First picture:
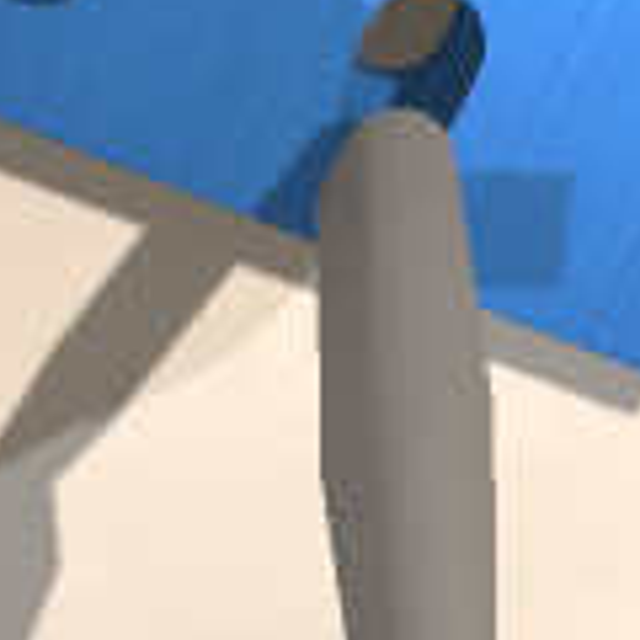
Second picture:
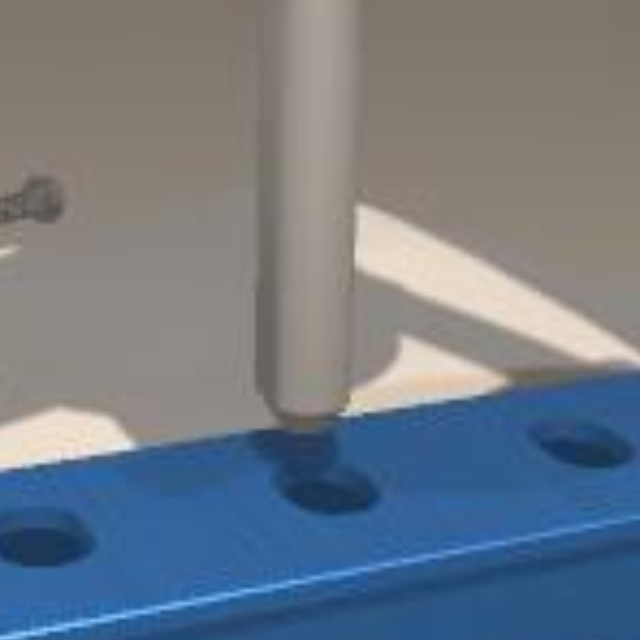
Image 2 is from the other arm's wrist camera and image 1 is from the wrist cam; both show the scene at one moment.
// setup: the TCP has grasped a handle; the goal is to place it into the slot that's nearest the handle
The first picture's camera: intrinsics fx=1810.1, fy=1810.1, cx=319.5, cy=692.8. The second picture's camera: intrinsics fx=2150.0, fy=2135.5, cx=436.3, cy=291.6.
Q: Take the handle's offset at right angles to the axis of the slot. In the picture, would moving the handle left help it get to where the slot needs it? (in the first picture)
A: No

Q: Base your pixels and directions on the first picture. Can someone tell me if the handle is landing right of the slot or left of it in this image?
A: It's landing left of it.

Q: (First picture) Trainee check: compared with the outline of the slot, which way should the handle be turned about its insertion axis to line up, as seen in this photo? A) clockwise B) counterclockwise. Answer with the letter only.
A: B

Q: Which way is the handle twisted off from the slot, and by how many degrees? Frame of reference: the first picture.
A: Clockwise, 5°

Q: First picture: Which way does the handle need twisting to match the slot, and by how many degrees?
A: Counterclockwise, 5°

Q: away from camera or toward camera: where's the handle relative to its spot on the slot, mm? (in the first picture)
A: away from camera, 6.5 mm

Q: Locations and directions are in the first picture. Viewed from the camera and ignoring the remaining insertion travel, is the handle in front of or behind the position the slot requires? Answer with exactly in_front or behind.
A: behind

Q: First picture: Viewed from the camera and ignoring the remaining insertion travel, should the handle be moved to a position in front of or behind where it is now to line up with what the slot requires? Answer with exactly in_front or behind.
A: in_front
